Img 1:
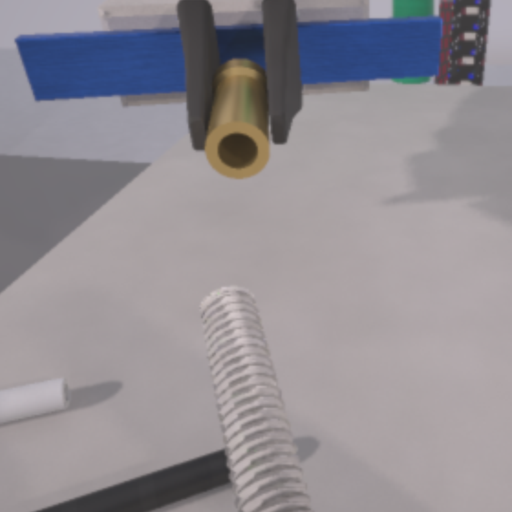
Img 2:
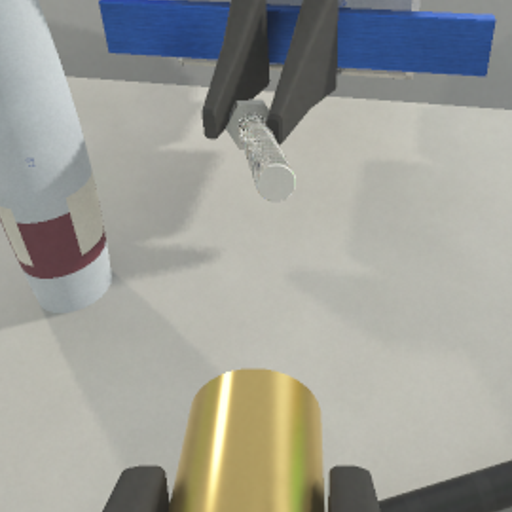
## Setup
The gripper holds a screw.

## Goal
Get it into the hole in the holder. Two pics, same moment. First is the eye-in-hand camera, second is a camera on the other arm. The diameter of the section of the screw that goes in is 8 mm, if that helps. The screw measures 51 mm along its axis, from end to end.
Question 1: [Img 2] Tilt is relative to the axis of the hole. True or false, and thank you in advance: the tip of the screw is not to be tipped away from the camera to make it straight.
False
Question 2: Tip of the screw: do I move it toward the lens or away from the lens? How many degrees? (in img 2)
Away from the lens, 10°
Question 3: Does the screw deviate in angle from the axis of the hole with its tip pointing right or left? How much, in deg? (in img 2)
Right, 10°
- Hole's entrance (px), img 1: [237, 151]
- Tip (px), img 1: [227, 303]
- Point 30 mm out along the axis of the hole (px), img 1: [232, 224]
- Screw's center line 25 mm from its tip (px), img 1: [265, 469]
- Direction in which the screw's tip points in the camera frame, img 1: [-0.35, -0.61, 0.71]
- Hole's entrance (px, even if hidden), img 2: [255, 418]
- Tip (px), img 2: [276, 183]
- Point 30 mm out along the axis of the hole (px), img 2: [270, 250]
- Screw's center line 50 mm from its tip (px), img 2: [250, 122]
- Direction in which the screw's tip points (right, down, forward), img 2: [0.19, 0.22, -0.96]
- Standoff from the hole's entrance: 51.1 mm
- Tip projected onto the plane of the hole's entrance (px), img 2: [255, 417]
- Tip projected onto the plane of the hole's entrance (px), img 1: [237, 150]
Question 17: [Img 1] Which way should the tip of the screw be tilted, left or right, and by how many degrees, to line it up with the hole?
Right, 12 degrees
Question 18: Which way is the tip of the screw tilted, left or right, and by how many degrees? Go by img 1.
Left, 12 degrees
